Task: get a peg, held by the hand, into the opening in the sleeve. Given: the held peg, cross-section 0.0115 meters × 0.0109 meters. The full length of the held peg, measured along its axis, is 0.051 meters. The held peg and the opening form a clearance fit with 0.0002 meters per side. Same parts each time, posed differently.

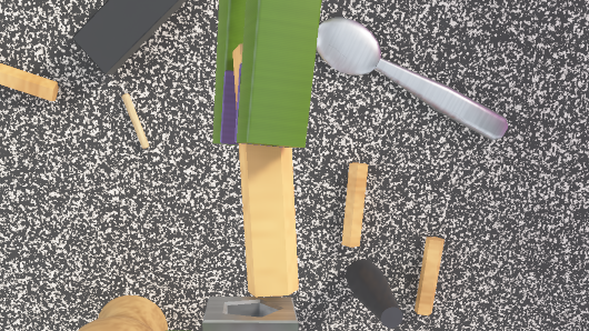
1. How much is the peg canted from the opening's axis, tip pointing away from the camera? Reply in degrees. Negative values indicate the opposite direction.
-4

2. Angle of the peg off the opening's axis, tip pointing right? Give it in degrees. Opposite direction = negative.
+4

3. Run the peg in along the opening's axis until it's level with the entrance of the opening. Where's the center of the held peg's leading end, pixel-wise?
(272, 295)

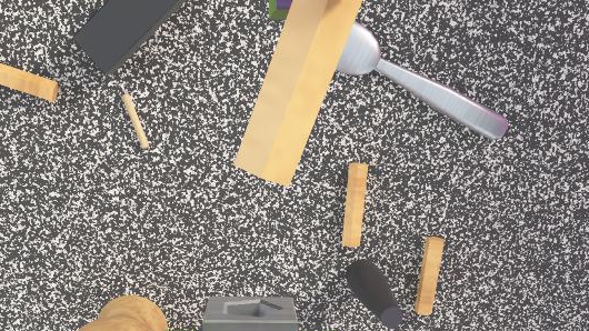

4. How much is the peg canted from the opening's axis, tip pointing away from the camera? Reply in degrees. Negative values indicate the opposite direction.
+2

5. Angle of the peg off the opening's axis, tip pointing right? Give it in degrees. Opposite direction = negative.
-20

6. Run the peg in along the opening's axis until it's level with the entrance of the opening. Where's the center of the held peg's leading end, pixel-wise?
(259, 307)

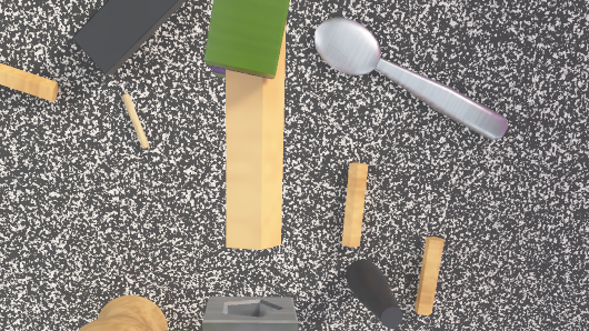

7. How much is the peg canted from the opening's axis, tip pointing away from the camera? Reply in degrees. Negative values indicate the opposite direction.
0

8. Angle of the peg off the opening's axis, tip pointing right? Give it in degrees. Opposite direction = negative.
0

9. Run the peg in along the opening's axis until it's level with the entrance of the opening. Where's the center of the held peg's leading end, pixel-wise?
(250, 307)

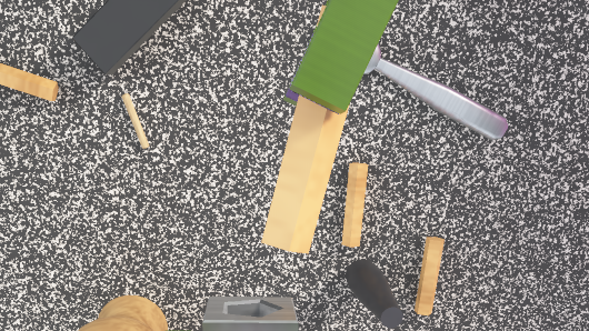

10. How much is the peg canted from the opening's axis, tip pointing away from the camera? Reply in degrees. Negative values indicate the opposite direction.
-3

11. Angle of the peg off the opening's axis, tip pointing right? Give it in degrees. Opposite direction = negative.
-14

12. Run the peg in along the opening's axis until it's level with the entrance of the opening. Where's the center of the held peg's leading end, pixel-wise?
(282, 286)

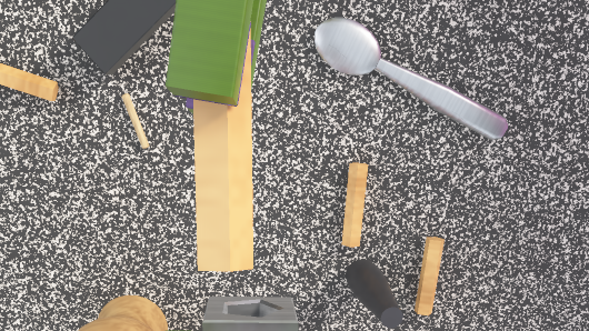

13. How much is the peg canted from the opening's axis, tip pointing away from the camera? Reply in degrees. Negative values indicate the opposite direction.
-8

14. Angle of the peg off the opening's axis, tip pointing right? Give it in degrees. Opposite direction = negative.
+1

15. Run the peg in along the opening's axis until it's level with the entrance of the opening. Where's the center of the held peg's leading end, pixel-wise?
(224, 307)

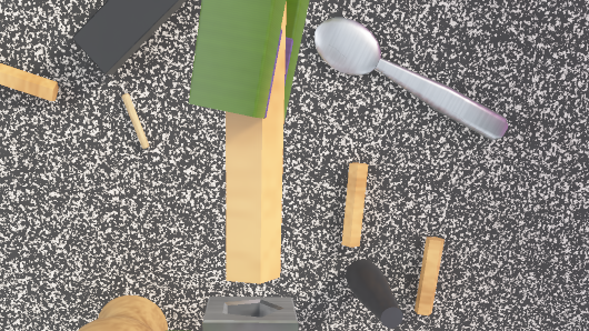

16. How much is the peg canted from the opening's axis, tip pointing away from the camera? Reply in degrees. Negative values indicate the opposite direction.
0

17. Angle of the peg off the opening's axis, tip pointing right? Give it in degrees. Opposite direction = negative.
0

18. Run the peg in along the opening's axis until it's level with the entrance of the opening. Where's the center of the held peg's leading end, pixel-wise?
(250, 307)
